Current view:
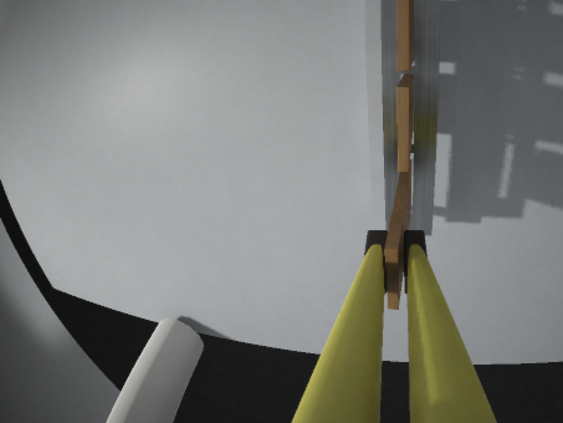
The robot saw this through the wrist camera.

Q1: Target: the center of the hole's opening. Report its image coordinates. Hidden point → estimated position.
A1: (407, 184)

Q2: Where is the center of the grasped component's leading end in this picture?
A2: (407, 188)

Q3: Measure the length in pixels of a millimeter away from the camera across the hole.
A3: 1.6

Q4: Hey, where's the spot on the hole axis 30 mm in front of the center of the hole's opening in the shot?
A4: (404, 210)

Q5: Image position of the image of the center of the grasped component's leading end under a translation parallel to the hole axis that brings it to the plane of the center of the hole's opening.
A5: (407, 181)

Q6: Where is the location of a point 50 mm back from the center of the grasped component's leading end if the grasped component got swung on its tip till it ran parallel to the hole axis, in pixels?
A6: (401, 241)

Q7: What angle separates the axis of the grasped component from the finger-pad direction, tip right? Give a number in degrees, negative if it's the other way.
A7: 6.3

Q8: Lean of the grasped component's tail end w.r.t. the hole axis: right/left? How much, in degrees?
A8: Left, 1.6°

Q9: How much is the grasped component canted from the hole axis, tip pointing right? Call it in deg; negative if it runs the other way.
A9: 1.6

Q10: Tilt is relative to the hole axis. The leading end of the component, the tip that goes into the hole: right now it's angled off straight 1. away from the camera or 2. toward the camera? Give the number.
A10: 2

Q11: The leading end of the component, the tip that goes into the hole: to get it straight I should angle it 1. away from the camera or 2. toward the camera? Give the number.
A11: 1

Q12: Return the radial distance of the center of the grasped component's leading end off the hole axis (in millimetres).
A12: 2.0 mm
